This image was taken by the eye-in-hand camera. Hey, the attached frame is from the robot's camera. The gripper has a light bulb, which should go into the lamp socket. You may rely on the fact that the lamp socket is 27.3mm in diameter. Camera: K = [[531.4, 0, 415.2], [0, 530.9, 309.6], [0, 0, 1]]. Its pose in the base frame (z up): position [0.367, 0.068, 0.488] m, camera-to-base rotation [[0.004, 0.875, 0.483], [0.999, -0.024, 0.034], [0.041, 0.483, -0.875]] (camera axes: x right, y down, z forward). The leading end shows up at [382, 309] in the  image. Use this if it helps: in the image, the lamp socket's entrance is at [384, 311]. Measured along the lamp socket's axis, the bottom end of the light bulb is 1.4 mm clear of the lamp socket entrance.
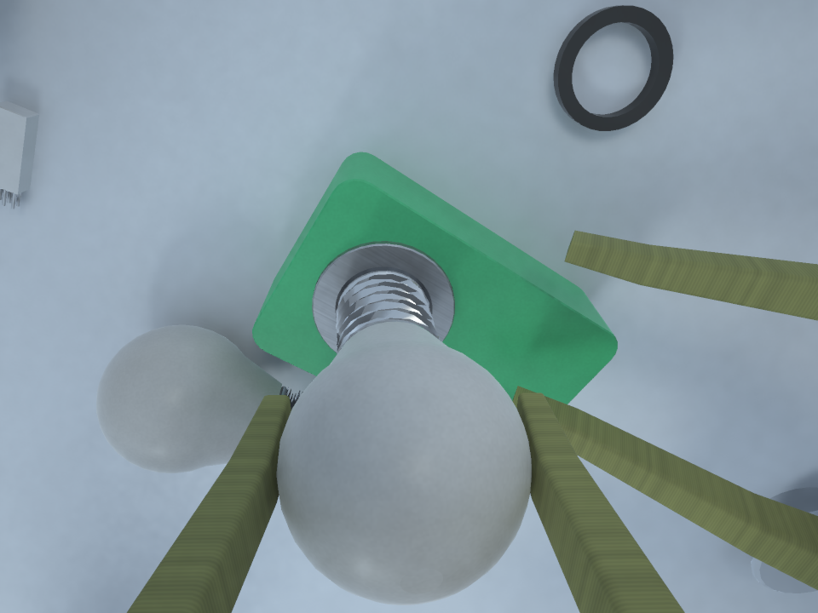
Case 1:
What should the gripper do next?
Swing the light bulb's tail end 5° to the left and 3° nearer to the camera, pivoting on its leading end. Shift the light bulb 1.4 mm further from the camera. Then guide it straight in.
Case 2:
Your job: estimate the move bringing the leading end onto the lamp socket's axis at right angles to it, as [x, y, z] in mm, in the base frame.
[1.5, 0.3, 0.0]
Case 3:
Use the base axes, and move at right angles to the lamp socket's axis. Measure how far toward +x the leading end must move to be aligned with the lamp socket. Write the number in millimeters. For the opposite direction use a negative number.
1.5
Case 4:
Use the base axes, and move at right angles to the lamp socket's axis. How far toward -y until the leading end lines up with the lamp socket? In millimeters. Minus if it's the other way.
-0.3
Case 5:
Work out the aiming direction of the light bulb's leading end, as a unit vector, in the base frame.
[-0.06, -0.09, -0.99]
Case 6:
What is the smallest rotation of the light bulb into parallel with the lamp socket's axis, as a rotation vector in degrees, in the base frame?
[5, -4, 0]
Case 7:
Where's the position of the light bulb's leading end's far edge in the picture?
[381, 343]
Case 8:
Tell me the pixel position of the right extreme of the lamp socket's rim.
[432, 312]
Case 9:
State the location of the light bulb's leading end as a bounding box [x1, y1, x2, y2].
[340, 271, 424, 343]
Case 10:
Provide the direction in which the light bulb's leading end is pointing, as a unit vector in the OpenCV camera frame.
[-0.13, -0.53, 0.84]
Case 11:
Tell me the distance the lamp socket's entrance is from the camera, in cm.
15.0 cm
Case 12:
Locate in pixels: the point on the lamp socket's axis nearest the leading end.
[384, 313]
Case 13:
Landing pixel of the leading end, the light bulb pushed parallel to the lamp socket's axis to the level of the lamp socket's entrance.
[382, 306]
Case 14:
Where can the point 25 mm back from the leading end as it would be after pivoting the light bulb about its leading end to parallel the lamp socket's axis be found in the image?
[381, 359]
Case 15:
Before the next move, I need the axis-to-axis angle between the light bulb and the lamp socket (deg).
6
